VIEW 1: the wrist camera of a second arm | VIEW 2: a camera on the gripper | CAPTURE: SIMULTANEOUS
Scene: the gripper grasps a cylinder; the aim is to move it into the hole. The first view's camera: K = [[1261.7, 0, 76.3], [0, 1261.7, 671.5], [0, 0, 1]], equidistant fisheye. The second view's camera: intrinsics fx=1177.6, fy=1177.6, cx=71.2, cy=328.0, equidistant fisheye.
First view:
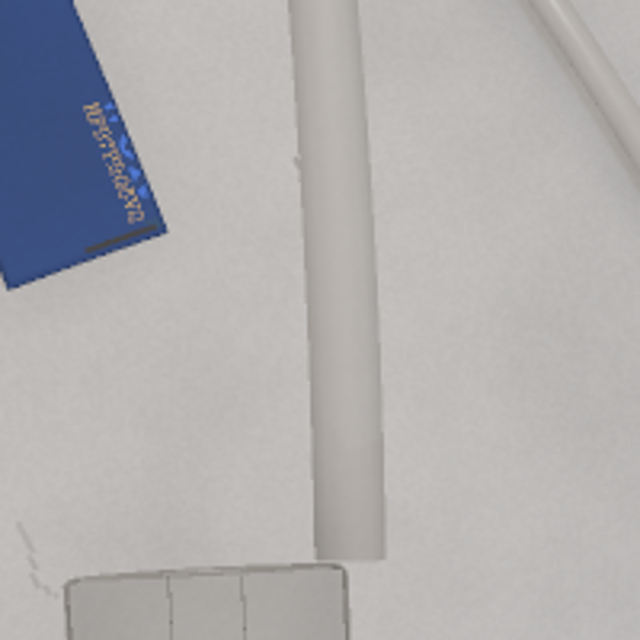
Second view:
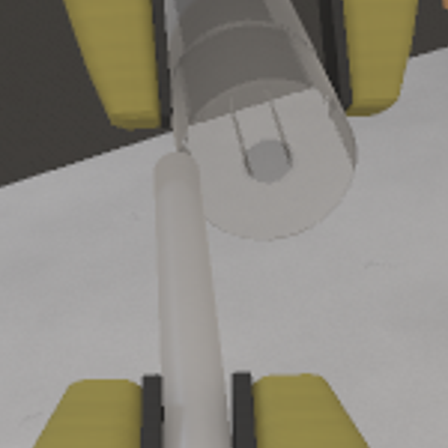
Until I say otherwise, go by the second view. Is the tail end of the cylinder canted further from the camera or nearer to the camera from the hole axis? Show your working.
If it were straight, the cylinder would be seen about 27° from end-on
It's seen about 24° from end-on
Its tail end leans 27 - 24 = 3° nearer to the camera, so its tip points further from the camera
So: nearer

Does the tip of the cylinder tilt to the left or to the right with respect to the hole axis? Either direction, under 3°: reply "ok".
ok

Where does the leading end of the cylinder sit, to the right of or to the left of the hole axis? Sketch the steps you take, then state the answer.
Tip at (176, 173), hole at (269, 163)
Gap along the axis ≈ 0.3 mm
Pushed straight in, it lands at (176, 171)
Its miss has a component of 92.3 px to the left
Scale that way ≈ 9.66 px/mm
Offset = 92.3 / 9.66 = 9.6 mm
So: left
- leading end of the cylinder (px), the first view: (350, 559)
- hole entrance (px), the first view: (205, 571)
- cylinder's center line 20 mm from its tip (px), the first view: (340, 257)
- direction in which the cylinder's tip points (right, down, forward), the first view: [0.04, 0.99, 0.16]
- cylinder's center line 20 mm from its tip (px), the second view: (184, 264)
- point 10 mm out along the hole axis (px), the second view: (282, 209)
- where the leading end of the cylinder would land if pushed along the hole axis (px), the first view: (350, 563)
